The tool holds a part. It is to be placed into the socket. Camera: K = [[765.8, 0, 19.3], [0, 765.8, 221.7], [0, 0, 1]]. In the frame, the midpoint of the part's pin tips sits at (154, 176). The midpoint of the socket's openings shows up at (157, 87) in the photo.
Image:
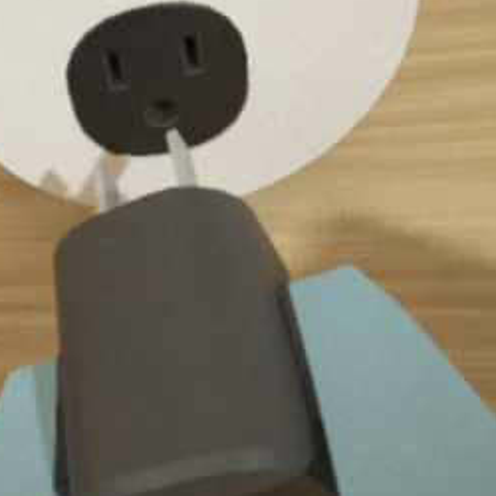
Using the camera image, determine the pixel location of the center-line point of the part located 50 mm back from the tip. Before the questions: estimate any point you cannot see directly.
(215, 478)
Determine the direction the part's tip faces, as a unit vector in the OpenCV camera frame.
[-0.03, -0.77, 0.64]
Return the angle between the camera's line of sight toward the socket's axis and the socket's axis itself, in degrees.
38°
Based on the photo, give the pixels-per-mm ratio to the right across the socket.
6.0
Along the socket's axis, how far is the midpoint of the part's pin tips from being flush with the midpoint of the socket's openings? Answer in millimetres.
15.0 mm
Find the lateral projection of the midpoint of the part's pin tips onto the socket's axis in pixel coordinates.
(167, 146)
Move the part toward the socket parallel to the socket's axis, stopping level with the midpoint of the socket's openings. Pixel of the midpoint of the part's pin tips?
(145, 117)
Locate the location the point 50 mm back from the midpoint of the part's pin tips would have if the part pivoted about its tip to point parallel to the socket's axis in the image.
(197, 471)
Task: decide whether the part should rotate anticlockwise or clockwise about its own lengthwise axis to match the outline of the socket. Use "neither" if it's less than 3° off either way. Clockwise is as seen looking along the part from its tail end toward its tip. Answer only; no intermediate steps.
clockwise
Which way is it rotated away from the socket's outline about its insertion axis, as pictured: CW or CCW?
CCW
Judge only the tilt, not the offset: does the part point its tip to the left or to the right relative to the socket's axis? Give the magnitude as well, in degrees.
left, 2°
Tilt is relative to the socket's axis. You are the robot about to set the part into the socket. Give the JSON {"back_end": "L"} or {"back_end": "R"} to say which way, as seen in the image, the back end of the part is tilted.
{"back_end": "R"}
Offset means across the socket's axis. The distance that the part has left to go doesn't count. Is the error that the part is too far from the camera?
Yes
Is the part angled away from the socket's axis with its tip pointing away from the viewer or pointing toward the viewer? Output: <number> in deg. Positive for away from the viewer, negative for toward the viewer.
-3
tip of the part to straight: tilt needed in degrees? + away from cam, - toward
+3°
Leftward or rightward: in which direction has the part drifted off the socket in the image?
Leftward
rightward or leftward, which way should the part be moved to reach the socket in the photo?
rightward
